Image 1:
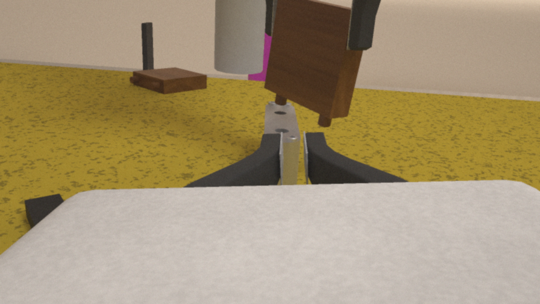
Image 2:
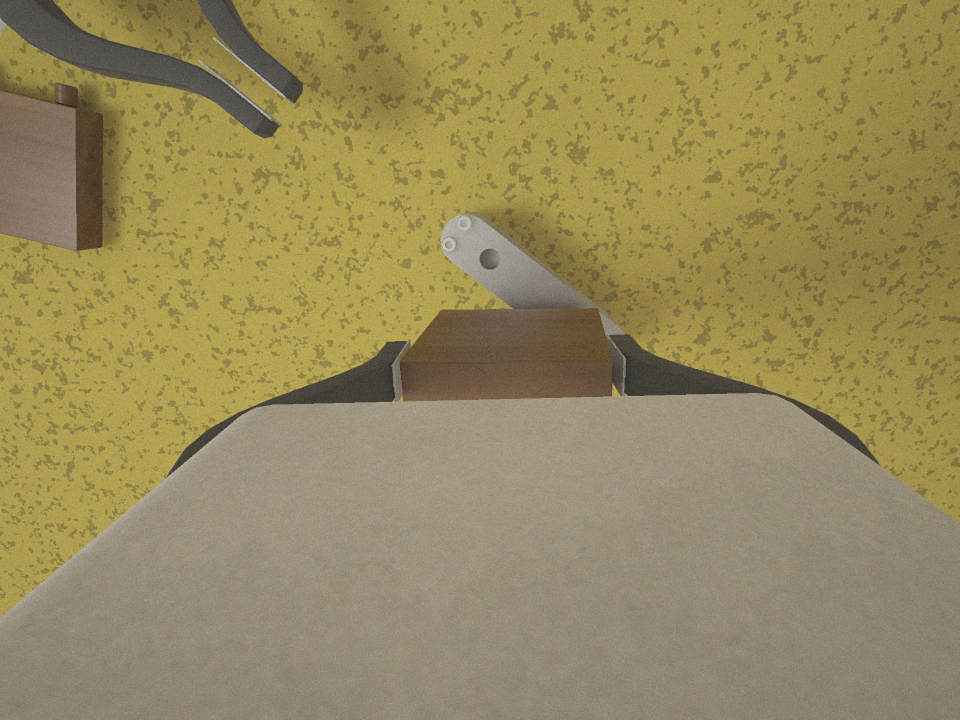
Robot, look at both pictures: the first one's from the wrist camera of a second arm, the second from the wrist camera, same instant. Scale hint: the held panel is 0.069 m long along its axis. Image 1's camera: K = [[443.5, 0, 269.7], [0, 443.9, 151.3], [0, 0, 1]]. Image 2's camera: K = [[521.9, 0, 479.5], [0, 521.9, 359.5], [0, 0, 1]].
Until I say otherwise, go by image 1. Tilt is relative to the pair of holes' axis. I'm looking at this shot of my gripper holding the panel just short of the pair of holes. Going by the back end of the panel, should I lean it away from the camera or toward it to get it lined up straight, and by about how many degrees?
Away from the camera, 2°
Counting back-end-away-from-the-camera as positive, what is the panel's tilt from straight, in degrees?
-2 degrees
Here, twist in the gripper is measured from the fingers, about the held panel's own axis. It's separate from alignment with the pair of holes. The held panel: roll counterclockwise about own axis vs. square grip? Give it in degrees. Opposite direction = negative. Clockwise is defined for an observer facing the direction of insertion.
0
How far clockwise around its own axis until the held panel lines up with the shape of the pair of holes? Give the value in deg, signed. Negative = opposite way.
39
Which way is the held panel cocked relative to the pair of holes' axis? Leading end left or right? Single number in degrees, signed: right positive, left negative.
-6
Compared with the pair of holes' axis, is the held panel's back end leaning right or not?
Yes
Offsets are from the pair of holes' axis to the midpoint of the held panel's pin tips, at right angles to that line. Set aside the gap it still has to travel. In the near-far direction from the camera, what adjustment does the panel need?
Move it nearer the camera.
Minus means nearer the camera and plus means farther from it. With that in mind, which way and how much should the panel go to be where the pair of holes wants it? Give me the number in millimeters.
-5 mm
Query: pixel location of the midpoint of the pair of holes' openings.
[281, 121]
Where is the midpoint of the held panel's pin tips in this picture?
[301, 114]
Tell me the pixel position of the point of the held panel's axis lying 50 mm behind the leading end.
[316, 35]
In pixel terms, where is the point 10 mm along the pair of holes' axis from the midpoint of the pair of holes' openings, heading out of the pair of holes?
[282, 105]
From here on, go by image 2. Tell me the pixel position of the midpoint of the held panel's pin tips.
[519, 322]
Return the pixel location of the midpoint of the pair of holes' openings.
[530, 290]
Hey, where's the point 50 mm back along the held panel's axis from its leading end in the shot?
[509, 365]
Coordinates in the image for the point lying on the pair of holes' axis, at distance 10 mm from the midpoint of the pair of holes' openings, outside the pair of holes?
[531, 294]
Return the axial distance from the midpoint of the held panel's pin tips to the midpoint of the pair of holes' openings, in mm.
4 mm
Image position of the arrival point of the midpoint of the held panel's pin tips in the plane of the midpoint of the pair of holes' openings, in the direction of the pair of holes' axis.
[519, 320]
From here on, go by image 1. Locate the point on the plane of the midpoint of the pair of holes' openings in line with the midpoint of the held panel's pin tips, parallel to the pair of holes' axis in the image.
[300, 120]
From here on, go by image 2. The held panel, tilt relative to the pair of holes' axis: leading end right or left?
Right
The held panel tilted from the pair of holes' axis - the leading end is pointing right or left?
Right
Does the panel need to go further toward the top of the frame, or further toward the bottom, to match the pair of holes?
Further toward the top
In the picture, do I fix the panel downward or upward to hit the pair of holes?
Fix it upward in the picture.
